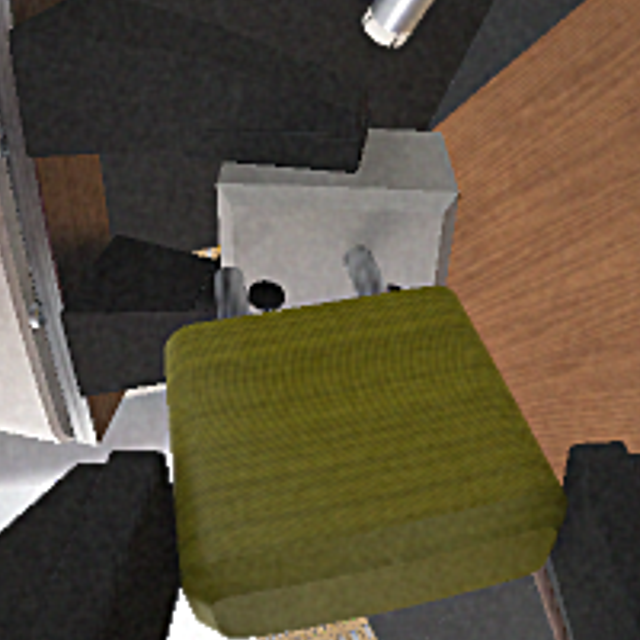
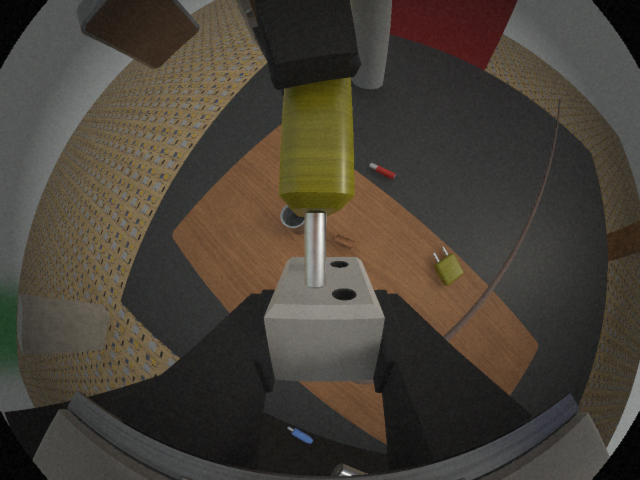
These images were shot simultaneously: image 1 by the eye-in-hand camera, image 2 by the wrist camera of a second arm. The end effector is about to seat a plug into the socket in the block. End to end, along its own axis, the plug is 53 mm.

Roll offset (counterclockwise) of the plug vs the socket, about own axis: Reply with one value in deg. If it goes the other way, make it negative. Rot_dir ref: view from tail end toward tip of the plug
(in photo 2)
4
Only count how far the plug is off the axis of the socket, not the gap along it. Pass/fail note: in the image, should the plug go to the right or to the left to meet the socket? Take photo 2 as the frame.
To the right
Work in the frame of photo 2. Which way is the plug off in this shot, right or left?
It's off to the left.
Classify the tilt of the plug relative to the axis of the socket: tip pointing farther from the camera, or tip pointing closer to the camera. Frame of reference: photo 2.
closer
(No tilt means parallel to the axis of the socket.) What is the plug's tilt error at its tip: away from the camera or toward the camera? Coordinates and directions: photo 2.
The tip is off by 13° toward the camera.
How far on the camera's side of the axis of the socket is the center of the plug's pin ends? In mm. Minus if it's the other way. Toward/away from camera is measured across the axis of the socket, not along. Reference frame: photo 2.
5.3
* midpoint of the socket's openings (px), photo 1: (327, 298)
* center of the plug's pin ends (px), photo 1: (293, 266)
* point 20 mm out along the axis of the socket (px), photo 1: (325, 388)
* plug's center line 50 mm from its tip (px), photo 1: (382, 563)
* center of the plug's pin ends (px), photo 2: (313, 276)
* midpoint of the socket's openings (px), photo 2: (341, 277)
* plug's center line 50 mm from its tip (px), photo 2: (315, 92)
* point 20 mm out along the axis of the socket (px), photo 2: (343, 204)
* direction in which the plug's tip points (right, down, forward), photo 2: [-0.01, 1.00, 0.06]
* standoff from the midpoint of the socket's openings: 2.6 mm
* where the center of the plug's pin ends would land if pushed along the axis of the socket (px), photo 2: (313, 285)
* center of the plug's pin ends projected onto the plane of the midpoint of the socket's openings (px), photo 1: (294, 256)
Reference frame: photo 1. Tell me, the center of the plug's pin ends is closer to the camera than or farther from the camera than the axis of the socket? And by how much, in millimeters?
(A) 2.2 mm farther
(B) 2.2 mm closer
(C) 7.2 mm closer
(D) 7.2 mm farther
C
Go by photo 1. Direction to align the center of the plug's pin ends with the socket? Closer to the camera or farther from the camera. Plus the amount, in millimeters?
farther, 7.2 mm
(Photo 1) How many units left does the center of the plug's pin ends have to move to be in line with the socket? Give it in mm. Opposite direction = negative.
-5.5
